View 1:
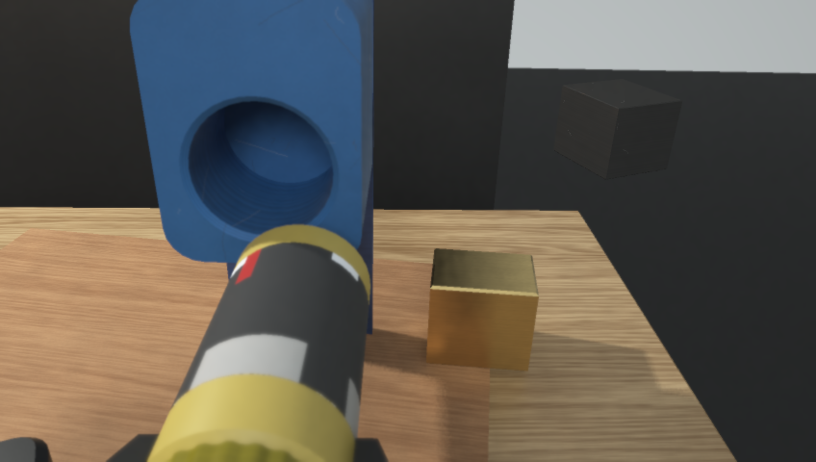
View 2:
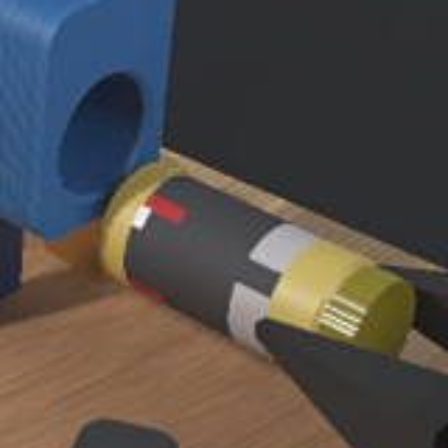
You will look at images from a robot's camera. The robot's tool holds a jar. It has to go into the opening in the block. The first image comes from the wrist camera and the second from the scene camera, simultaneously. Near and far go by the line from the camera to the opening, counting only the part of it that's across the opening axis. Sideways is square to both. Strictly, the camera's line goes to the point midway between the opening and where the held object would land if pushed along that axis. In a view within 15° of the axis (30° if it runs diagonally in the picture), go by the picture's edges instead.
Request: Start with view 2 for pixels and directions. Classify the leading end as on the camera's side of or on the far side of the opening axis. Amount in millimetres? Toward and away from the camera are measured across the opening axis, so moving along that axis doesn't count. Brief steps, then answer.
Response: View 2: leading end at (133,218), opening at (106,137)
View 1: leading end at (303,281), opening at (259,174)
Let g be the gap along the axis, d the offset away from view 2's camera, and s the offset downward in view 2
s ≈ 20.2 mm
In view 2 it looks 20.3 mm out along the axis: 0.84 g + 0.55 d - 0.01 s = 20.3
In view 1 it looks 27.4 mm across the axis (right is positive): 0.99 d - 0.11 s = 27.4
Solving: g = 4.8 mm, d = 29.9 mm
Final answer: Far side, 29.9 mm
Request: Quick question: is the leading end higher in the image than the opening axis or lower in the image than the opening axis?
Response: Lower
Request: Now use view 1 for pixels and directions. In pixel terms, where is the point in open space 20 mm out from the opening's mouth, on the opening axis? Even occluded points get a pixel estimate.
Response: (244,202)
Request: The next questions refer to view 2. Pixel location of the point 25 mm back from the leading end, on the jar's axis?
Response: (191,246)
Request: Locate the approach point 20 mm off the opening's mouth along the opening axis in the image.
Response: (153,159)
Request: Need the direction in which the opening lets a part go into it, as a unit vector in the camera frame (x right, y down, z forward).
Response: [-0.74, -0.35, 0.57]
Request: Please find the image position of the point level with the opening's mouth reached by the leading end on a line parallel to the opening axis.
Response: (122,212)
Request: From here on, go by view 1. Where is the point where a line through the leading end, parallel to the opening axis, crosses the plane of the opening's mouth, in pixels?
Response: (306,272)
